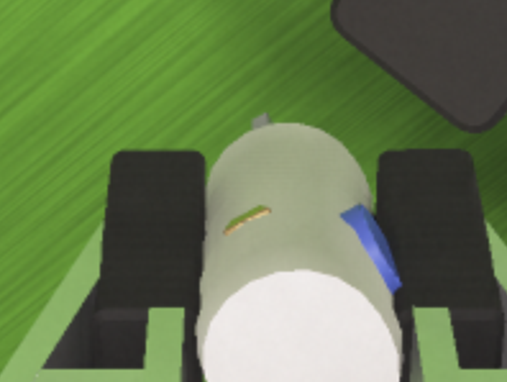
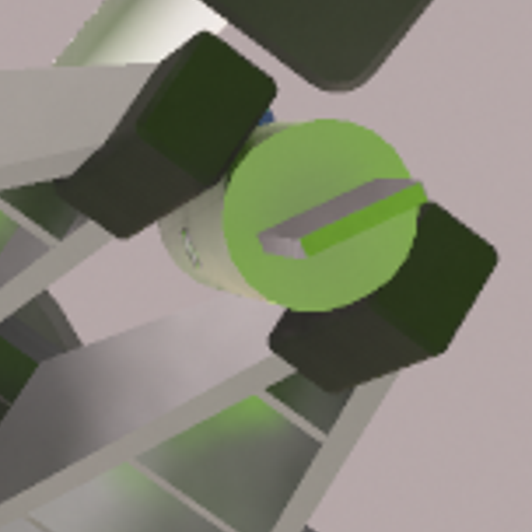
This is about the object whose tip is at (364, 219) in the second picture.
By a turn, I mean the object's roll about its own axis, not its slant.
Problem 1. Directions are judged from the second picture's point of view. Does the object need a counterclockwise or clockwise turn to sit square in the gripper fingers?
Counterclockwise
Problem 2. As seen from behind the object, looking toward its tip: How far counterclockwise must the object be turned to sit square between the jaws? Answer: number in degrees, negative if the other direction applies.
-29
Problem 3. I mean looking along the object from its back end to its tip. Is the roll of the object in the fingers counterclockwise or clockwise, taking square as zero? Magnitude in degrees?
29 deg counterclockwise
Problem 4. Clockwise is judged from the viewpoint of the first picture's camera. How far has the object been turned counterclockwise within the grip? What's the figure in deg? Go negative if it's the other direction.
29
